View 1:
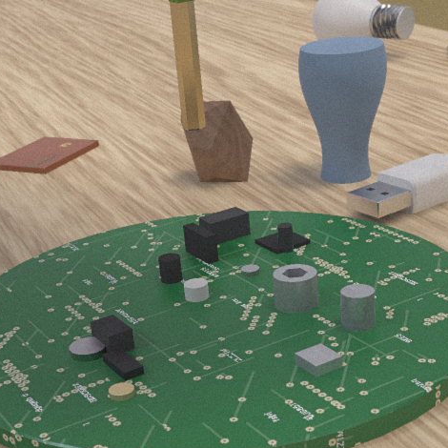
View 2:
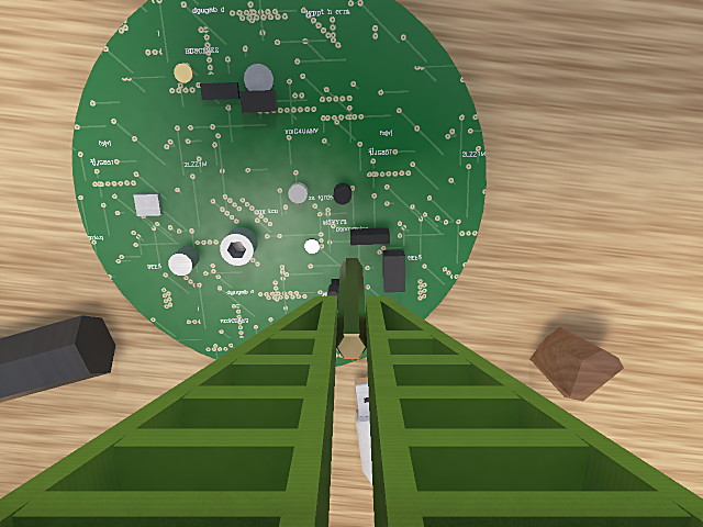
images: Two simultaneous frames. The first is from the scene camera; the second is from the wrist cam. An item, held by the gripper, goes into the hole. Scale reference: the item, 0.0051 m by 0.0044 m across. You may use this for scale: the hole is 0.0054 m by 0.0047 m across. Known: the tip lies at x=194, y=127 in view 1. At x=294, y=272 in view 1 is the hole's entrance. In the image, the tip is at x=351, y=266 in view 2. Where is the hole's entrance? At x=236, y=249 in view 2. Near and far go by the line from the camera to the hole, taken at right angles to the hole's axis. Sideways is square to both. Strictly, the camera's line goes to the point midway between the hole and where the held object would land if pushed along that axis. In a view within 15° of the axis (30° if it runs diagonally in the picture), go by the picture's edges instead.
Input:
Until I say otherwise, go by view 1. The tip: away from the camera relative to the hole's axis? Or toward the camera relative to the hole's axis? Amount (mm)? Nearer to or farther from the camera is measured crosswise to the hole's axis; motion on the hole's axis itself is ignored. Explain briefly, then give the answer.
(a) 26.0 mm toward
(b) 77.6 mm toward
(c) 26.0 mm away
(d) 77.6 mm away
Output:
View 1: tip at x=194, y=127, hole at x=294, y=272
View 2: tip at x=351, y=266, hole at x=236, y=249
Let g be the gap along the axis, d the offset away from view 1's camera, and s the offset to the right in view 1
s ≈ -19.1 mm
In view 1 it looks 33.4 mm out along the axis: 0.92 g + 0.4 d + 0.02 s = 33.4
In view 2 it looks 23.4 mm across the axis (right is positive): 0.99 d + 0.12 s = 23.4
Solving: g = 25.4 mm, d = 26.0 mm
Answer: c
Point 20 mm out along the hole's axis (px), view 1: x=289, y=181
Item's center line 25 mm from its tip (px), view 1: x=182, y=11
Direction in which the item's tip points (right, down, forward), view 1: [0.10, 0.89, 0.46]
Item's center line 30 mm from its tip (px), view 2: x=351, y=323
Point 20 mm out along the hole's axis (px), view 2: x=219, y=274
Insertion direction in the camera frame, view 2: [0.00, -0.33, 0.95]
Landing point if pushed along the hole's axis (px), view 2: x=351, y=235
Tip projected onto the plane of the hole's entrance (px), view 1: x=205, y=235
